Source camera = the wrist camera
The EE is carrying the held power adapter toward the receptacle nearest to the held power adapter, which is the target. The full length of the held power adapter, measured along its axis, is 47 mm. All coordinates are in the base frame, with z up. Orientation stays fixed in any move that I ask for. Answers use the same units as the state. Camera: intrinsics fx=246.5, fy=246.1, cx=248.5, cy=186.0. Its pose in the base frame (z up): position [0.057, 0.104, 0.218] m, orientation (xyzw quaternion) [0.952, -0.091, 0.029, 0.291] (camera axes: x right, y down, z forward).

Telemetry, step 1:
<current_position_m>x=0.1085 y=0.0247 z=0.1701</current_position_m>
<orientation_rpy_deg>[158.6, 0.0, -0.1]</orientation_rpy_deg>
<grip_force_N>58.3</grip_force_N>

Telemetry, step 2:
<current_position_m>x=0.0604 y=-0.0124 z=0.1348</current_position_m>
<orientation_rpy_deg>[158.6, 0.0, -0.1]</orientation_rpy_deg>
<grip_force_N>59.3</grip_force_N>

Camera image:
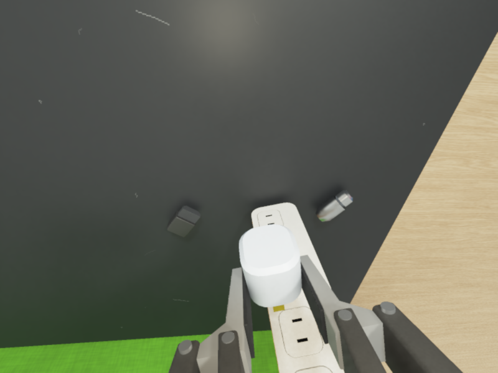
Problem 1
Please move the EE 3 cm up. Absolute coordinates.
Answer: x=0.0604 y=-0.0124 z=0.1648

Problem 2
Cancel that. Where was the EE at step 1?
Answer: x=0.1085 y=0.0247 z=0.1701
